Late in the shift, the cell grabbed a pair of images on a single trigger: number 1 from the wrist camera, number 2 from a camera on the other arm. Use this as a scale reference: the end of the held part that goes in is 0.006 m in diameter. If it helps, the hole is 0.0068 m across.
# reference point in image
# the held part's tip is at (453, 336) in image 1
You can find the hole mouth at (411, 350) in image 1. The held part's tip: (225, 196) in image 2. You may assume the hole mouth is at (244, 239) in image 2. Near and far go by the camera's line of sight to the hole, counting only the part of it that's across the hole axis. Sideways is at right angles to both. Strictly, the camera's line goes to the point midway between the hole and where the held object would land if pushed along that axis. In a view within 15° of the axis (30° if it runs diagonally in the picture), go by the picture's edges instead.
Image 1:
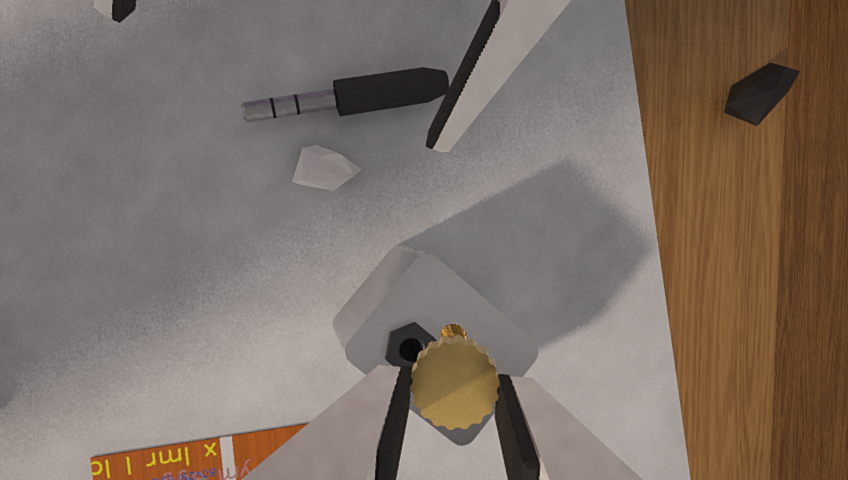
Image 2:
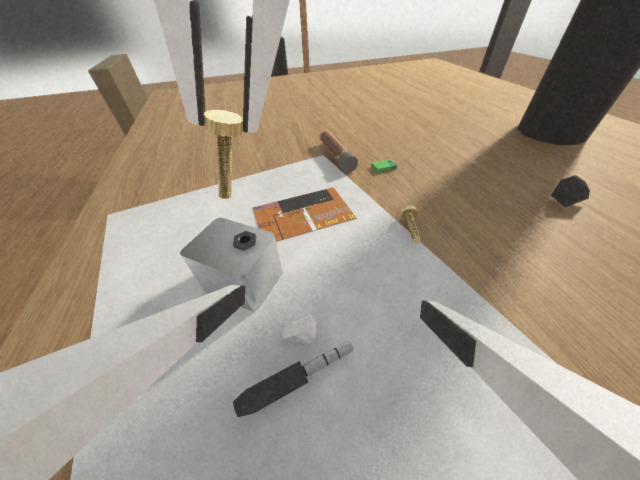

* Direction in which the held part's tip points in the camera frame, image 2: [-0.23, 0.73, 0.64]

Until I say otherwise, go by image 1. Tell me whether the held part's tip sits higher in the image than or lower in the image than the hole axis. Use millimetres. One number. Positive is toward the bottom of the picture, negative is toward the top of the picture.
-13.1

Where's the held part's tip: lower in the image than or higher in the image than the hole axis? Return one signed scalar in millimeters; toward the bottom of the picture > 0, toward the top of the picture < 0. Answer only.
-13.1
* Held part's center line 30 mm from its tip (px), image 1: (454, 374)
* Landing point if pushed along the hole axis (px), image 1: (411, 304)
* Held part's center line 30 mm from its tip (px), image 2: (224, 133)
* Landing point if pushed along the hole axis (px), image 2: (246, 253)
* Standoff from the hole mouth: 41.8 mm
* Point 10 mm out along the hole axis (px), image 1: (419, 359)

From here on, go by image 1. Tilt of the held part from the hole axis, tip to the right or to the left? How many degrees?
Right, 16°

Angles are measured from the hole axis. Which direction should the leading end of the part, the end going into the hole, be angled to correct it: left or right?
left
